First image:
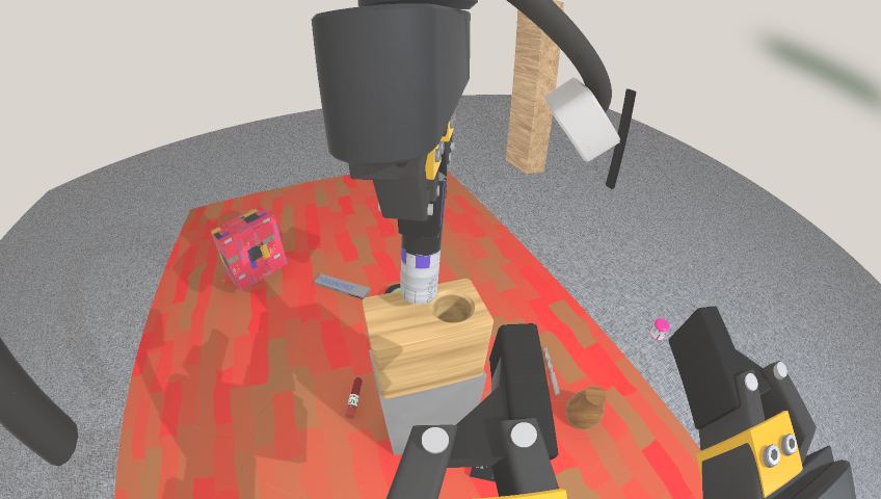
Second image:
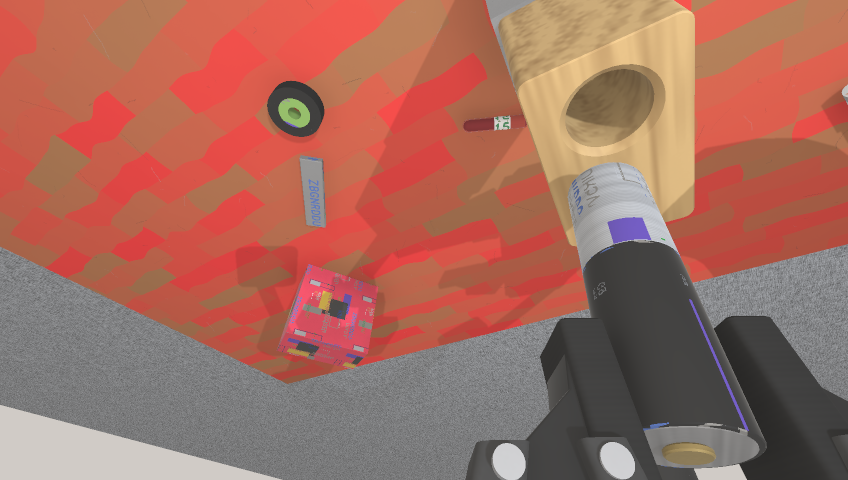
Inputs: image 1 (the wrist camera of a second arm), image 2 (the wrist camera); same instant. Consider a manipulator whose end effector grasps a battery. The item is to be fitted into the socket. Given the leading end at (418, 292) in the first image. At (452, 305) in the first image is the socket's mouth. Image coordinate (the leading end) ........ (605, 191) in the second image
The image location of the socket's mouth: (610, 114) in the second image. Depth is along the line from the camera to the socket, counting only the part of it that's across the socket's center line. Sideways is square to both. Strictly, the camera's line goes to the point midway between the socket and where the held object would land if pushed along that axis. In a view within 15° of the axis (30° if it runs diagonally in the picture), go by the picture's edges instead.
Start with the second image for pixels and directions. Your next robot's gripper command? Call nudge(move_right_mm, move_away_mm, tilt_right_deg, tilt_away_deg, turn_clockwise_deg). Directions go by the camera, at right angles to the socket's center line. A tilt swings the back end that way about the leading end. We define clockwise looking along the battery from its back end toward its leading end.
nudge(10.3, -16.9, 4, 6, 0)
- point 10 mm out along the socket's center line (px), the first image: (453, 293)
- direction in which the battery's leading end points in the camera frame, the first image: [-0.06, 0.86, 0.51]
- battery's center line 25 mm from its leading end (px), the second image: (624, 252)
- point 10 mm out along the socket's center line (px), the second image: (622, 133)
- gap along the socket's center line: 9.4 mm
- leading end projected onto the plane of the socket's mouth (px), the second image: (596, 172)
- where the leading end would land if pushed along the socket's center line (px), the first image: (418, 304)

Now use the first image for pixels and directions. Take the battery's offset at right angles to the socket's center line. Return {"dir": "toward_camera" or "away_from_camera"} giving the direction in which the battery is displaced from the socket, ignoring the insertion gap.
{"dir": "away_from_camera"}

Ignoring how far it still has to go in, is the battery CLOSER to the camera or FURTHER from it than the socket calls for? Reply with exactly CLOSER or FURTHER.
FURTHER
